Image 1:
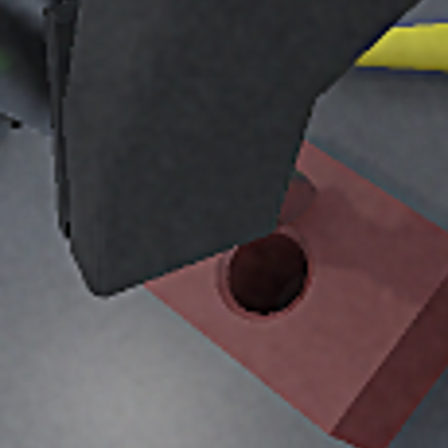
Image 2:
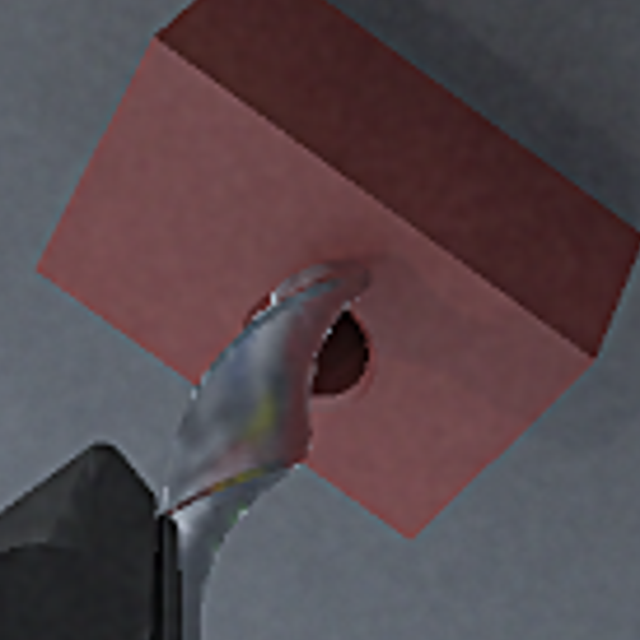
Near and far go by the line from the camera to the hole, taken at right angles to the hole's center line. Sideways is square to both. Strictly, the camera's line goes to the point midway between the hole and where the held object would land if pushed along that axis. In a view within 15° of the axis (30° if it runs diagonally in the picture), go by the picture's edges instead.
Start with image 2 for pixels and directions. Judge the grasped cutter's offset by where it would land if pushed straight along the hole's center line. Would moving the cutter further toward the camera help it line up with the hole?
No
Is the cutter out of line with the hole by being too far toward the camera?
Yes
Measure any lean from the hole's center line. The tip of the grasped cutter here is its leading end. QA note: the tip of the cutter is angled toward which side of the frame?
Left
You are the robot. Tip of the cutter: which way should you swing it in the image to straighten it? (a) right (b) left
a
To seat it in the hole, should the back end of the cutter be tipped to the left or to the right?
left
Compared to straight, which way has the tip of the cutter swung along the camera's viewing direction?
Toward the camera
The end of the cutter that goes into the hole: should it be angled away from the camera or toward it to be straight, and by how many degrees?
Away from the camera, 4.9°
